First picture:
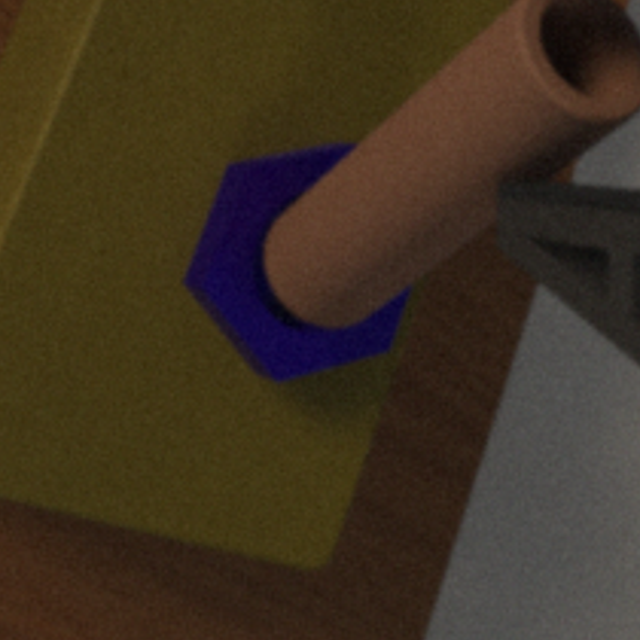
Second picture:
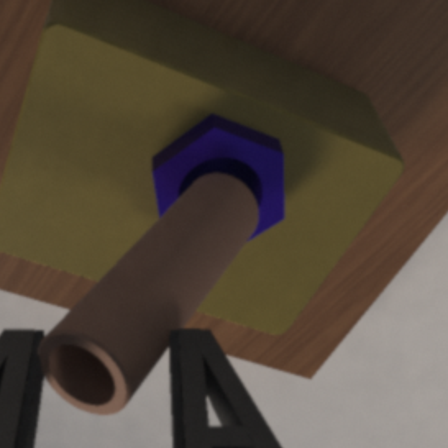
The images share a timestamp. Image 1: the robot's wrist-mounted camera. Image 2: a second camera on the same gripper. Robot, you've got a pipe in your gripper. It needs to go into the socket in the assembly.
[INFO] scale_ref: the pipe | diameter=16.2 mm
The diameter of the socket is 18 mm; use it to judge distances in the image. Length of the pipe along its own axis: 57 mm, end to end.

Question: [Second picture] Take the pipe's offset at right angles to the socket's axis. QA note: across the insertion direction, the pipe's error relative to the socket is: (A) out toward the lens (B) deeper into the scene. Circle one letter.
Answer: B
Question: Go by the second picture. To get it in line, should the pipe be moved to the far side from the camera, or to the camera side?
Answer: To the camera side, 1.0 mm.
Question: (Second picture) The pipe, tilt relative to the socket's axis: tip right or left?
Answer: right
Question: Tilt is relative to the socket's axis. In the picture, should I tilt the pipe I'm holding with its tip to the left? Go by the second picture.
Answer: Yes
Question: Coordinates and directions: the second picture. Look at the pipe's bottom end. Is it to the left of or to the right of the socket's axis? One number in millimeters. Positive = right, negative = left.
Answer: -0.2
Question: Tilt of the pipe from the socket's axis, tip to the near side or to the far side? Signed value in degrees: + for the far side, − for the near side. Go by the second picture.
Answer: 10
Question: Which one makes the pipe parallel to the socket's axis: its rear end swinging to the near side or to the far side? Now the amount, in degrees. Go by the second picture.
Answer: 10° to the far side
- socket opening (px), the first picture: (320, 260)
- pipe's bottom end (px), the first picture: (326, 264)
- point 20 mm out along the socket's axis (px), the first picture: (396, 276)
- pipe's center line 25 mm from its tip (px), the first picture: (427, 181)
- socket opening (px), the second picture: (220, 196)
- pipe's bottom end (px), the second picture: (221, 210)
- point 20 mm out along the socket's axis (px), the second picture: (228, 252)
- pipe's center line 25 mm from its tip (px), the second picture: (171, 270)
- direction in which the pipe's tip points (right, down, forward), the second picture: [0.45, -0.59, 0.68]
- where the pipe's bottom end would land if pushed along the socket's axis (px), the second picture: (219, 200)
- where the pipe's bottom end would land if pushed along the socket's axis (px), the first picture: (313, 261)
